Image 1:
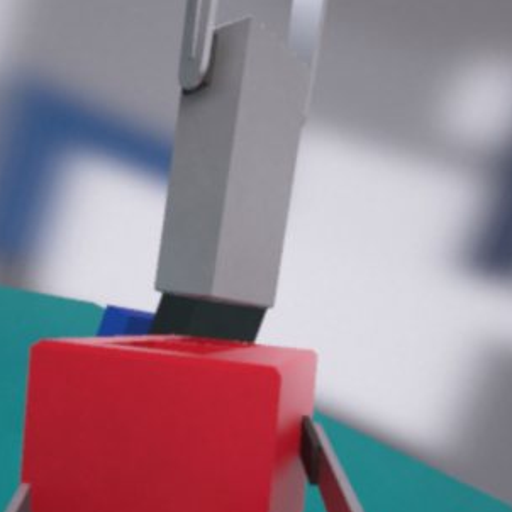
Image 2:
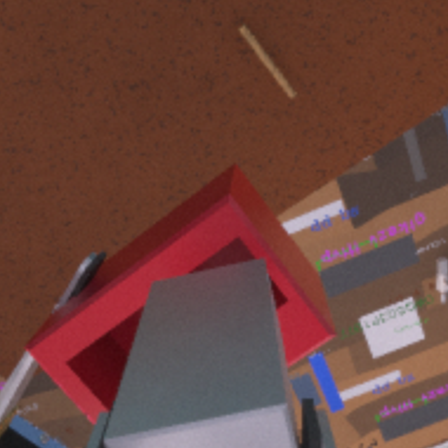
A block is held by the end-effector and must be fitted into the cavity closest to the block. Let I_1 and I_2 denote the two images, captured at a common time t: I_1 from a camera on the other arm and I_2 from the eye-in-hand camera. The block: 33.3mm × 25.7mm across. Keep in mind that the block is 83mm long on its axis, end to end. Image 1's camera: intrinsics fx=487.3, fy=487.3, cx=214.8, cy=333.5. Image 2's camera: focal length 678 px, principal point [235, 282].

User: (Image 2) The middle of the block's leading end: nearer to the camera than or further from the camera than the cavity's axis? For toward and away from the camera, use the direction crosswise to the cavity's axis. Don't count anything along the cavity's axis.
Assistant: Nearer
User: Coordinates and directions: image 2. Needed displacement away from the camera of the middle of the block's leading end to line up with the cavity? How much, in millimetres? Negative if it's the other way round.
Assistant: +2.1
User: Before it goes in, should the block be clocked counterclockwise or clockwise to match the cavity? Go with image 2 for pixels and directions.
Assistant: counterclockwise
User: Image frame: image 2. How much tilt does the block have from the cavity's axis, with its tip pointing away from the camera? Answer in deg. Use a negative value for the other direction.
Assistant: -2
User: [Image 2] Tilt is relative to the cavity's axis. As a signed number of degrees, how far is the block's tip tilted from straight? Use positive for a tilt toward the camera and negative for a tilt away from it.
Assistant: +2°
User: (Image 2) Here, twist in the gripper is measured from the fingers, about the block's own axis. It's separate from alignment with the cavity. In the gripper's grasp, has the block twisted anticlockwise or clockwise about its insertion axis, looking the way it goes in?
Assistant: Anticlockwise
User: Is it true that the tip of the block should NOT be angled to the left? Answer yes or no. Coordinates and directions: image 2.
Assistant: yes
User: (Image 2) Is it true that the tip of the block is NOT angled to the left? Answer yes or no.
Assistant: no
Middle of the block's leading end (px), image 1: [215, 300]
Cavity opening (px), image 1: [215, 342]
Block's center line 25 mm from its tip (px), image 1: [225, 226]
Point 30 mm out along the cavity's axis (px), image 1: [223, 253]
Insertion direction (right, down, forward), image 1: [-0.09, 1.00, 0.04]
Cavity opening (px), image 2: [220, 299]
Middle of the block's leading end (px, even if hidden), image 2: [218, 308]
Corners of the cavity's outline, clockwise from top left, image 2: [153, 298], [238, 236], [288, 301], [204, 359]
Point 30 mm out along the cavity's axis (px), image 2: [215, 335]
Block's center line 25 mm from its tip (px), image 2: [216, 345]
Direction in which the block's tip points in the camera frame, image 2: [-0.01, -0.35, 0.94]
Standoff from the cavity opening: 14.2 mm
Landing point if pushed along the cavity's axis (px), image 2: [220, 293]
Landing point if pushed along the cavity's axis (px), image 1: [211, 341]
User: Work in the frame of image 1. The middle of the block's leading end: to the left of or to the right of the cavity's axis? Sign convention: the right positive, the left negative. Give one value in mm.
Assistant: -1.3
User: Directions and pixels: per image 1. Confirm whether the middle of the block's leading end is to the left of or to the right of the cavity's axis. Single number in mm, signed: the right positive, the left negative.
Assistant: -1.3
